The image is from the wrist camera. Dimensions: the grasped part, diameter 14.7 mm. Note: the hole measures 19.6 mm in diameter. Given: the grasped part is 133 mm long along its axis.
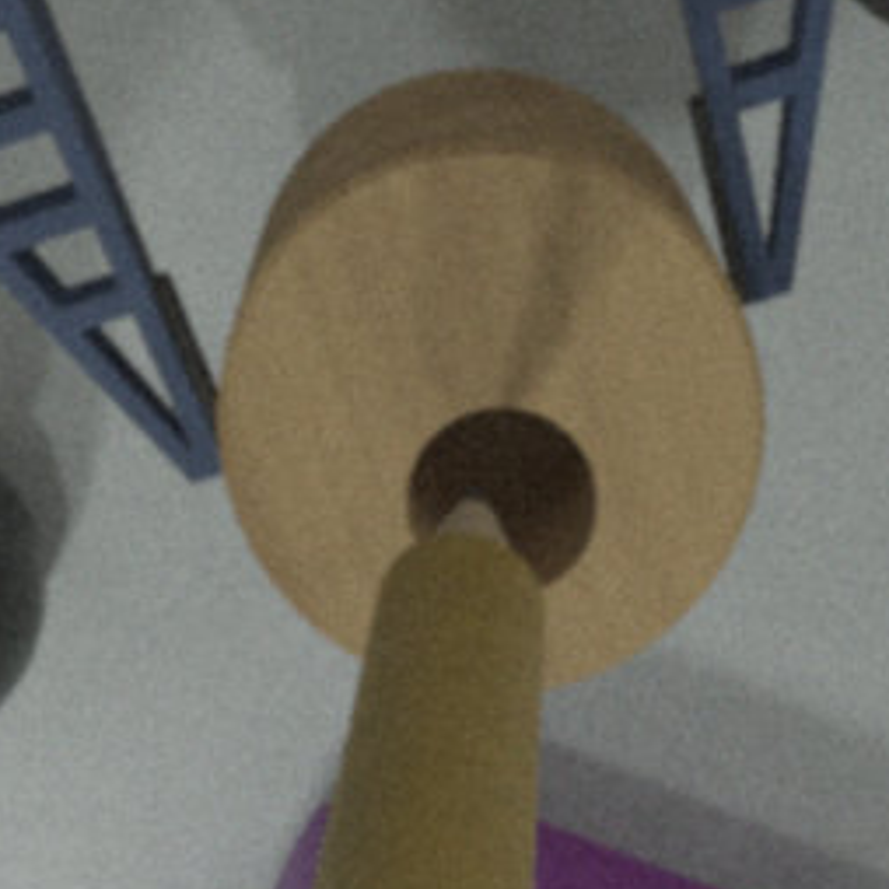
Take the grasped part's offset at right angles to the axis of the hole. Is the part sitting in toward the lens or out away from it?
in
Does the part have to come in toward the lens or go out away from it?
out
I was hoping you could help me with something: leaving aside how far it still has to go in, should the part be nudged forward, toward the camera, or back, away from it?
back
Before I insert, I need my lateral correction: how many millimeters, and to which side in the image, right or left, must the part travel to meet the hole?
2.5 mm, right
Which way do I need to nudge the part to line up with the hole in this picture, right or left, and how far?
Right, 2.5 mm
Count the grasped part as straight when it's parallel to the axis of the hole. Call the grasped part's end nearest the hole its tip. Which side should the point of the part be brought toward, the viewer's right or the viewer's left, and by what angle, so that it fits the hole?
The viewer's left, 4°
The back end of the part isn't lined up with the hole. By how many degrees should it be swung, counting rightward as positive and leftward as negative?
+4°
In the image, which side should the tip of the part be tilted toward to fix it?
Left
